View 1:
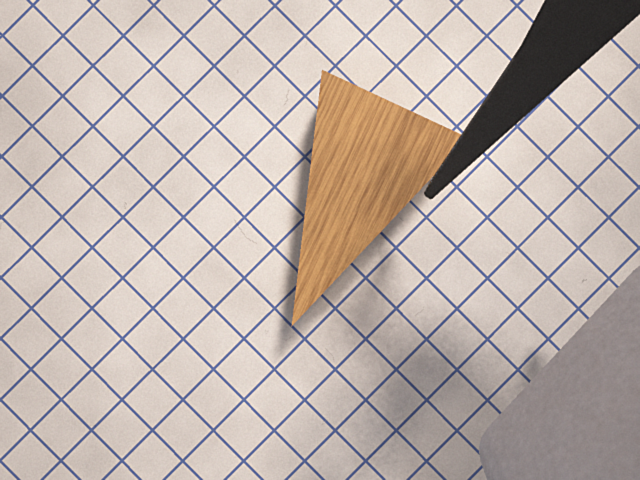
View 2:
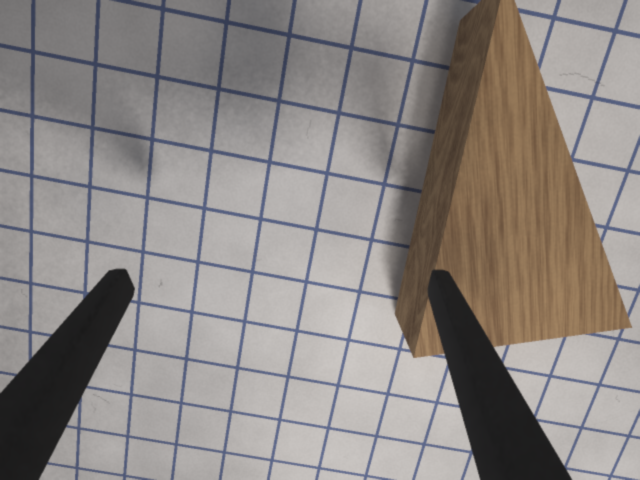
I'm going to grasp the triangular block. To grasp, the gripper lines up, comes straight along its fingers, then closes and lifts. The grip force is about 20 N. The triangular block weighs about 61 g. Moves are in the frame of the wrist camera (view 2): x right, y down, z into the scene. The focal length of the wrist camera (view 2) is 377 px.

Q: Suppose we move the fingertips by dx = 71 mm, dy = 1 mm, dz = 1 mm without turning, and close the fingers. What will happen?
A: The fingers miss it, and close on air.
